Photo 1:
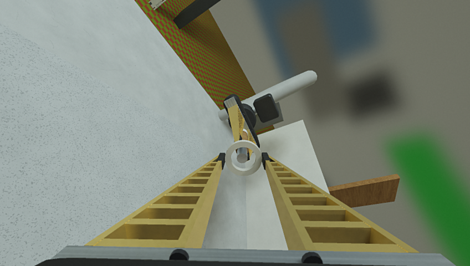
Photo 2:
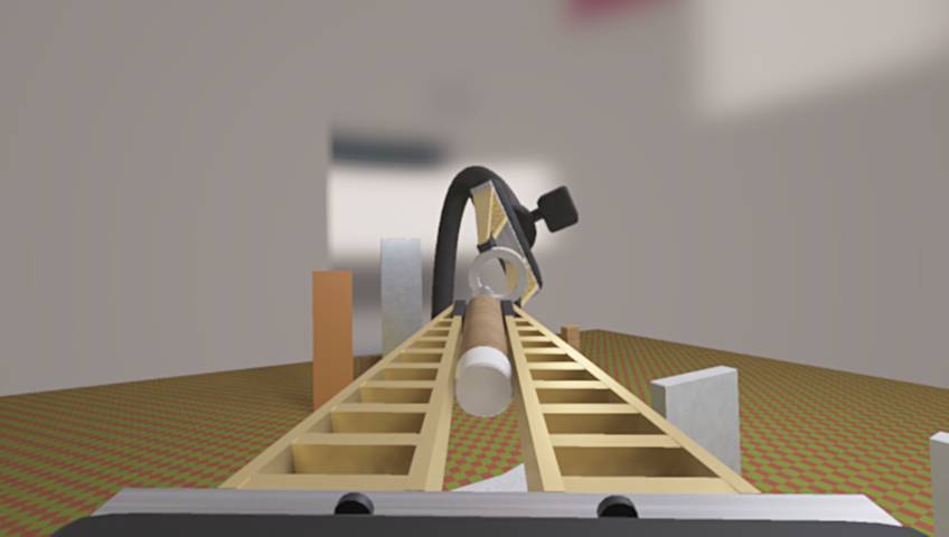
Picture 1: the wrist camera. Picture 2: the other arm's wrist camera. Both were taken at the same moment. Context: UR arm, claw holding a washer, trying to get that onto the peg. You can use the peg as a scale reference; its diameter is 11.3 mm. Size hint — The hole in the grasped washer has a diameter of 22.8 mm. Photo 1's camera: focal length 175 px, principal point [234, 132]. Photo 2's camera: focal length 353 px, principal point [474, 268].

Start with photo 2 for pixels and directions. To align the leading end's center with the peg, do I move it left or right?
left
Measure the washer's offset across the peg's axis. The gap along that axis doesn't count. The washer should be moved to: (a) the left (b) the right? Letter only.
a
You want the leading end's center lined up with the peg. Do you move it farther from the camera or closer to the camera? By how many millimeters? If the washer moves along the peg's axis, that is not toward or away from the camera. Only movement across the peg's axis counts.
4.6 mm farther
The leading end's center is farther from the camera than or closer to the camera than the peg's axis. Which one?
closer
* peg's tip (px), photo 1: [242, 158]
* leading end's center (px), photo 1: [243, 157]
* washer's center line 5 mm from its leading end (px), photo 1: [243, 159]
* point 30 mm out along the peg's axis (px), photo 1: [242, 173]
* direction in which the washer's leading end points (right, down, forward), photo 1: [0.05, -0.24, 0.97]
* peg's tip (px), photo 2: [483, 296]
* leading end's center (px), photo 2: [498, 278]
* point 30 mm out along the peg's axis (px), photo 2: [483, 282]
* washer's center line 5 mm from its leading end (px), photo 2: [498, 275]
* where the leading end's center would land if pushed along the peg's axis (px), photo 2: [500, 286]
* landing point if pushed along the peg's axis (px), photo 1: [243, 149]
